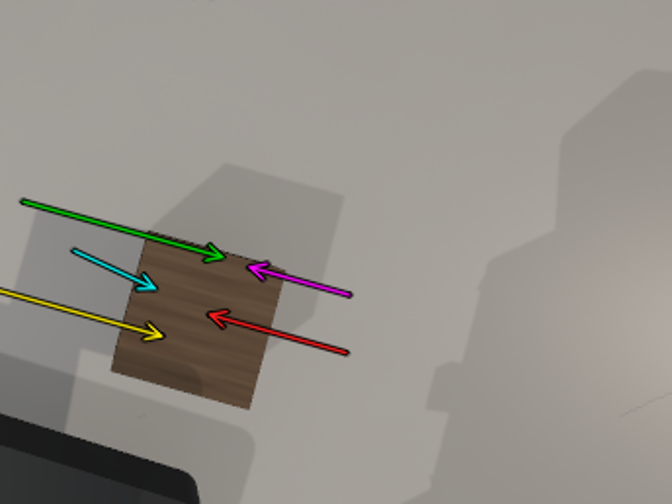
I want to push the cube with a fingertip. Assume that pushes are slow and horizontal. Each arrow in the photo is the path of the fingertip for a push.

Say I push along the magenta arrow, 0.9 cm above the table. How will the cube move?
It slides, and turns counterclockwise by about 10° (seen from above).

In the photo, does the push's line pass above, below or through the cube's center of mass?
Above it

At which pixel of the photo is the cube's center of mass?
[193, 311]

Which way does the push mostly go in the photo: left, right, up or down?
left

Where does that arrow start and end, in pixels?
From [349, 294] to [250, 267]
